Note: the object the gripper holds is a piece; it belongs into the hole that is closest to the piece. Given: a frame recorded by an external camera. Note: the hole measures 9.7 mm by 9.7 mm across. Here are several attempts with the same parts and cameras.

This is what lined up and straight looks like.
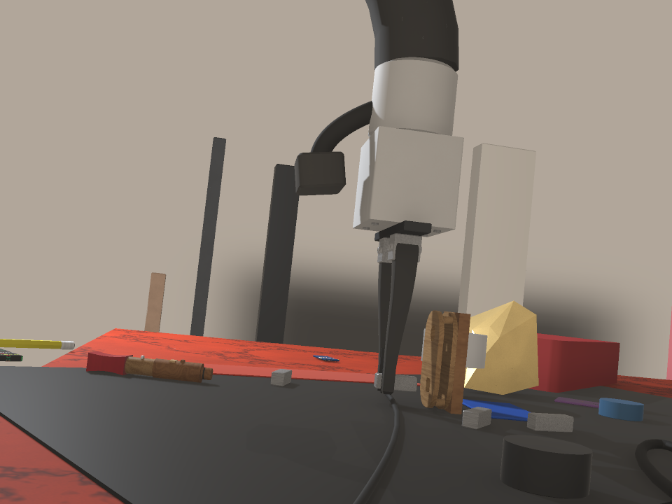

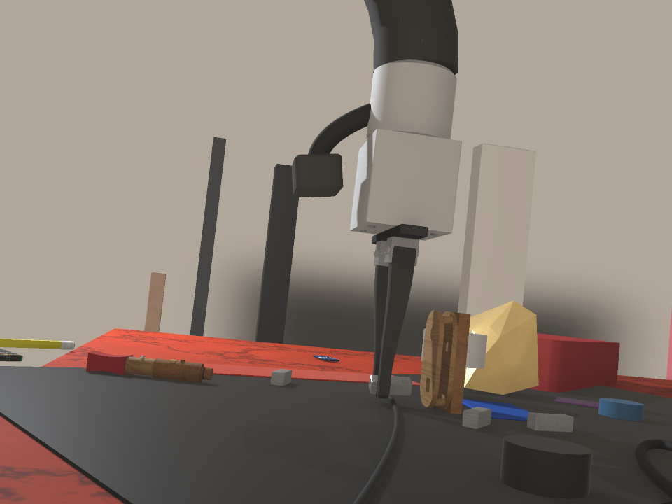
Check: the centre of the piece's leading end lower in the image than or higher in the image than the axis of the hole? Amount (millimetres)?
Lower, 1.8 mm
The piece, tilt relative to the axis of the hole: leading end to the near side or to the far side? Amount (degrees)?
Near side, 0.9°
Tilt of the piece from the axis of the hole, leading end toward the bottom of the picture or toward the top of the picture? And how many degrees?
Up, 2.3°
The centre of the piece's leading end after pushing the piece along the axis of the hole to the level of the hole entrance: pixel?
[428, 388]
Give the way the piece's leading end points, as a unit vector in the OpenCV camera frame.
[0.99, 0.07, 0.11]

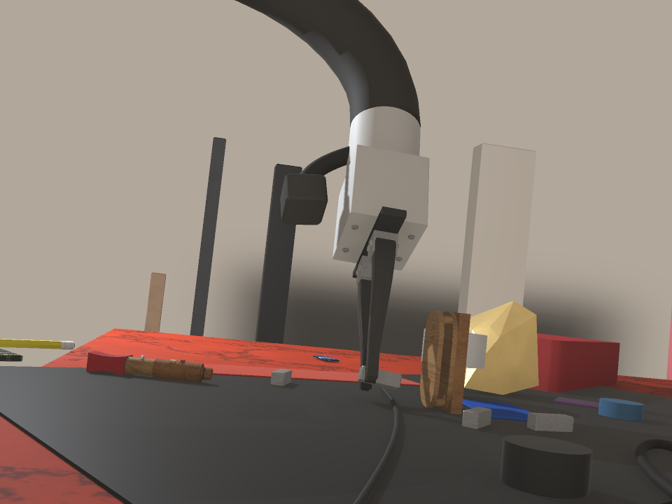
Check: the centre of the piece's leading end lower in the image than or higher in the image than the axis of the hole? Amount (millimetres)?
Higher, 0.2 mm
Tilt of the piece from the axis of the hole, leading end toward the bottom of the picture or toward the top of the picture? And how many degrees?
Down, 7.6°
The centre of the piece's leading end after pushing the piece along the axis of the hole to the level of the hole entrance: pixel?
[427, 384]
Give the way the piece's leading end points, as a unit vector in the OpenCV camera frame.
[0.97, 0.24, 0.10]

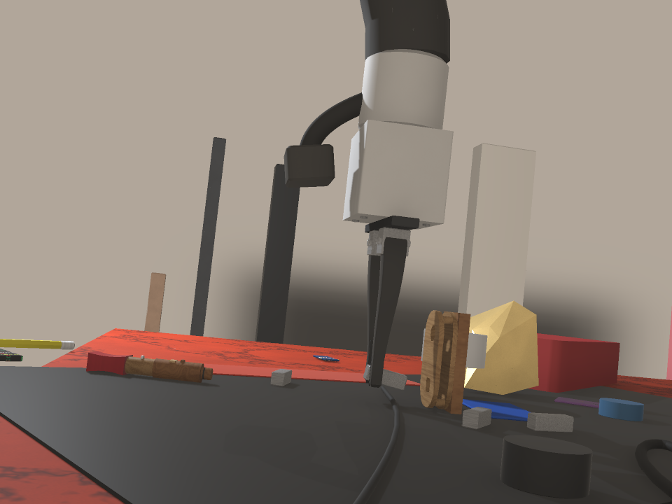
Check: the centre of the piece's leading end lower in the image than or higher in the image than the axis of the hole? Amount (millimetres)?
Higher, 0.3 mm
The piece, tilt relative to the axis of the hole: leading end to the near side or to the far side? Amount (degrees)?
Far side, 4.3°
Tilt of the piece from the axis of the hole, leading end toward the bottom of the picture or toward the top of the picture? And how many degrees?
Down, 10.0°
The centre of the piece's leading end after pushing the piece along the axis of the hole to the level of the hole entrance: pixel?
[426, 384]
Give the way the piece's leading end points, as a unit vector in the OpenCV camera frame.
[0.94, 0.29, 0.16]

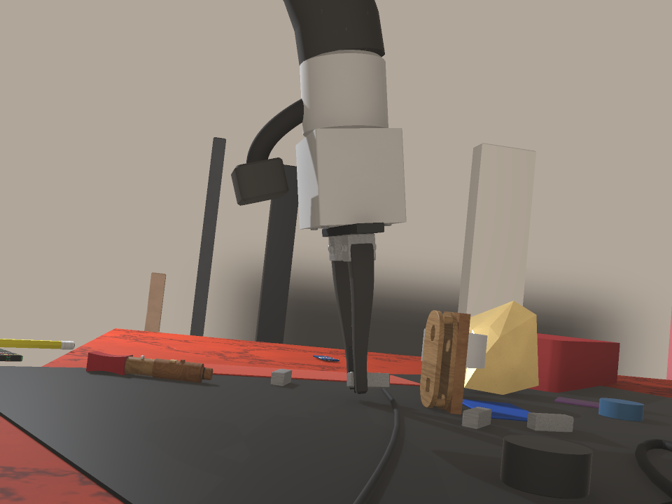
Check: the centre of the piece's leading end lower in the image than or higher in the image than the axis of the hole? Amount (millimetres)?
Higher, 0.5 mm
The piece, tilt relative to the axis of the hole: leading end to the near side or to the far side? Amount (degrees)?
Far side, 6.7°
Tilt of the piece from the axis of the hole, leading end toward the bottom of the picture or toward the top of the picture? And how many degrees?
Up, 3.1°
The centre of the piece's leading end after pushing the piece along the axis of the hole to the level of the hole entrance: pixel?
[425, 384]
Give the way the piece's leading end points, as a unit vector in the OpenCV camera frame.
[0.97, 0.08, 0.24]

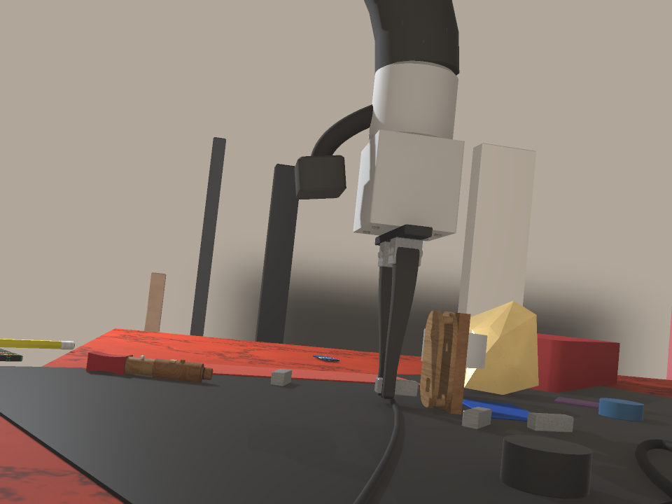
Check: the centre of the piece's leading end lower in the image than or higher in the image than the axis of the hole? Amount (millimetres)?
Lower, 3.0 mm
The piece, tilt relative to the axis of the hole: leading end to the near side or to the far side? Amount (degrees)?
0.0°
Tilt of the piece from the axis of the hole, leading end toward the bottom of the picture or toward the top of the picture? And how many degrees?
Up, 0.1°
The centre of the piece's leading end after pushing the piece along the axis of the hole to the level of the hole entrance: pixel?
[428, 389]
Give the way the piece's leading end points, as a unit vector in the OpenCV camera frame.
[0.99, 0.11, 0.12]

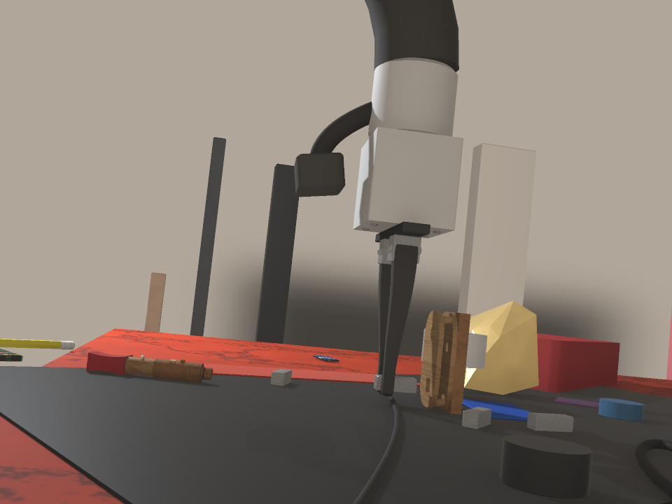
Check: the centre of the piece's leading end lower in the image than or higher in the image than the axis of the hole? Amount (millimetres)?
Lower, 1.1 mm
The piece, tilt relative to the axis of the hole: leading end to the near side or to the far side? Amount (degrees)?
Far side, 1.2°
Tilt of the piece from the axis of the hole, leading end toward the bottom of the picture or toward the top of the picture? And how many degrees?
Up, 0.1°
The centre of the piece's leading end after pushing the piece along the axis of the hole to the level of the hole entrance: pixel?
[428, 386]
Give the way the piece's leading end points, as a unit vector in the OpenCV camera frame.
[0.98, 0.11, 0.14]

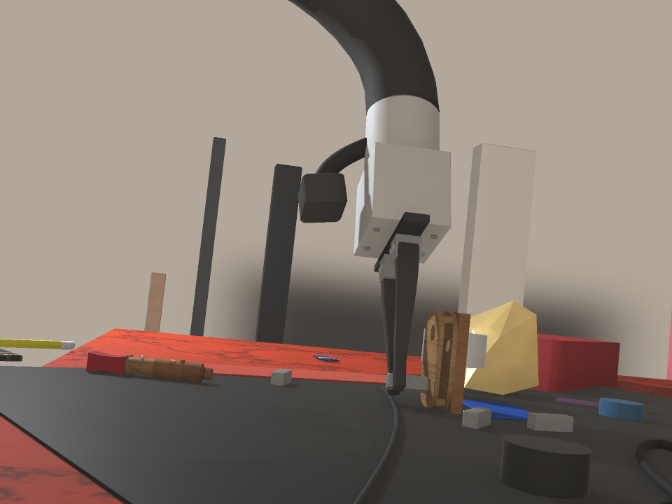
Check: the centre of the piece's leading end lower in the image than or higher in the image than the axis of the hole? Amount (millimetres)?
0.0 mm
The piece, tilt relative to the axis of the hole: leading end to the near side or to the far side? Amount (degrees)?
Near side, 4.3°
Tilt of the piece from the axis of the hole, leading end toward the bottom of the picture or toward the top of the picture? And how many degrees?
Down, 0.5°
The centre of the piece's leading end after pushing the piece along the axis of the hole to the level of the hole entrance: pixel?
[427, 385]
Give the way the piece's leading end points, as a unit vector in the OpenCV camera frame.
[0.99, 0.11, 0.05]
